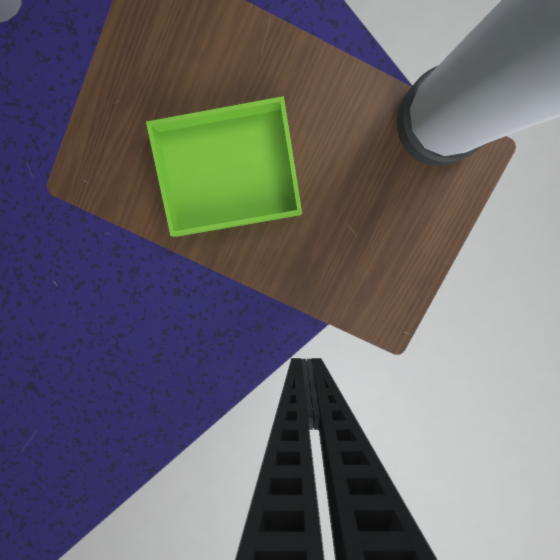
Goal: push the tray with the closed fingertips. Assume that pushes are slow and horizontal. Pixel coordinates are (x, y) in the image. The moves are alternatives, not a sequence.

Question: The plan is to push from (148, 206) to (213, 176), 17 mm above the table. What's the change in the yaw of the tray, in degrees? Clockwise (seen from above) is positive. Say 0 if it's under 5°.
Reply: 0

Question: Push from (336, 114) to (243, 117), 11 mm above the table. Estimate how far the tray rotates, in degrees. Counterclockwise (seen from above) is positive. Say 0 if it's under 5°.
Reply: 22

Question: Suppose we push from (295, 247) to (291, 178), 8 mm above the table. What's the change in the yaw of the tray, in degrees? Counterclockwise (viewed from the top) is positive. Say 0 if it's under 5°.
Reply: 20

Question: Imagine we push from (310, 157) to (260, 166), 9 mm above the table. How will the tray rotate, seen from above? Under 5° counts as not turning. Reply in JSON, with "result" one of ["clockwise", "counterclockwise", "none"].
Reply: {"result": "none"}

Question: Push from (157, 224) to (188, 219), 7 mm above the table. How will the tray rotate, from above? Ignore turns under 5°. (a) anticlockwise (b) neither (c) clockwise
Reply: a

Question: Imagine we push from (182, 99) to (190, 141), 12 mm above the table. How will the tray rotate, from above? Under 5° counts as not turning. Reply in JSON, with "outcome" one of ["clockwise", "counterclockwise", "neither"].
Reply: {"outcome": "counterclockwise"}

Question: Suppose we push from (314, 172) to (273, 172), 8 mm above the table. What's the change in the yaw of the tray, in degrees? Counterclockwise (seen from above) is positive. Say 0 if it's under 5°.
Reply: 0

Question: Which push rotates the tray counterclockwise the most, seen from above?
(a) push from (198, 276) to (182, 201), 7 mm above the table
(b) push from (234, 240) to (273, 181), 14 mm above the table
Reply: (b)

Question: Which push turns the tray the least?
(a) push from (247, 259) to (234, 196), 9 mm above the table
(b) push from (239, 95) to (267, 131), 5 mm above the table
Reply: (a)
